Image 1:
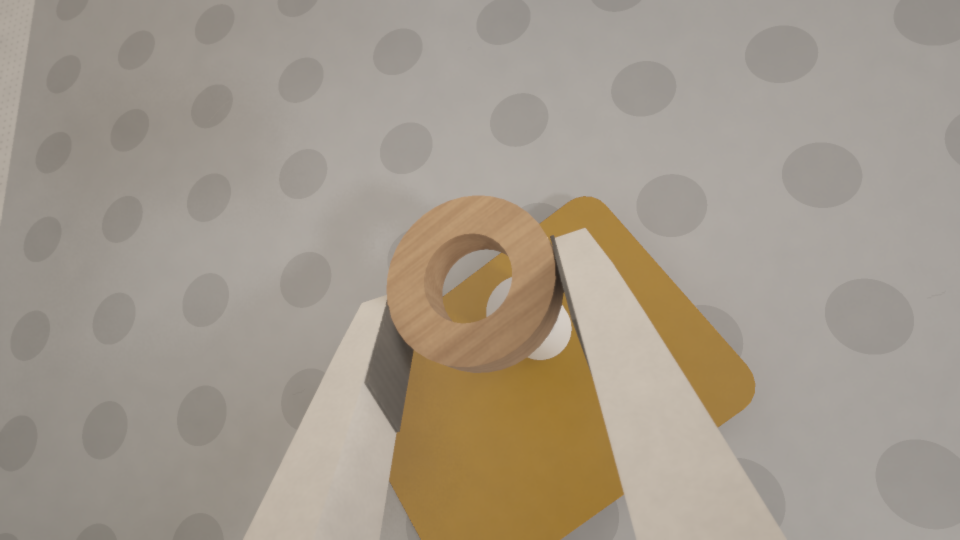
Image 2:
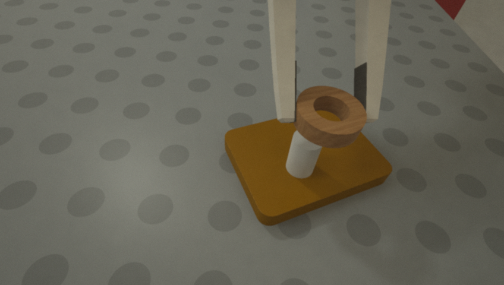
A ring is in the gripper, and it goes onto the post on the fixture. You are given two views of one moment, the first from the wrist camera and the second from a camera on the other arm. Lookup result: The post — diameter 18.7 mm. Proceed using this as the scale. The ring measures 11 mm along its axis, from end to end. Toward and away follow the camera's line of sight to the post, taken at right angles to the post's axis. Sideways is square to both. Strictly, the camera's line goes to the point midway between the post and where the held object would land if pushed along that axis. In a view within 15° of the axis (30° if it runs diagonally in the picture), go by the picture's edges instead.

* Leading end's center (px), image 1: [482, 290]
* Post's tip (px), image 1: [522, 311]
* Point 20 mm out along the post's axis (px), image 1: [504, 293]
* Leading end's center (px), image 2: [325, 122]
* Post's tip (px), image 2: [308, 138]
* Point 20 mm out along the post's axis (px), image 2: [316, 113]
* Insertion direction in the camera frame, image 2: [-0.07, 0.66, 0.75]
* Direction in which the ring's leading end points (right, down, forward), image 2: [-0.10, 0.63, 0.77]
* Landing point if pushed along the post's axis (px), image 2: [318, 142]
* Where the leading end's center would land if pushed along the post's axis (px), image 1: [499, 304]

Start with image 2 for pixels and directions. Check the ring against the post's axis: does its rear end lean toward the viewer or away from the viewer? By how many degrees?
1 degree toward

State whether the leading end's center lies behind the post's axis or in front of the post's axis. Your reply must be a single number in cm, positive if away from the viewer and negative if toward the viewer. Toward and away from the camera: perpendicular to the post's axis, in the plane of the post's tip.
-0.09

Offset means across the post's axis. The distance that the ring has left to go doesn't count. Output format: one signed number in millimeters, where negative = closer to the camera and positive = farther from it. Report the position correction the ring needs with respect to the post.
0.9
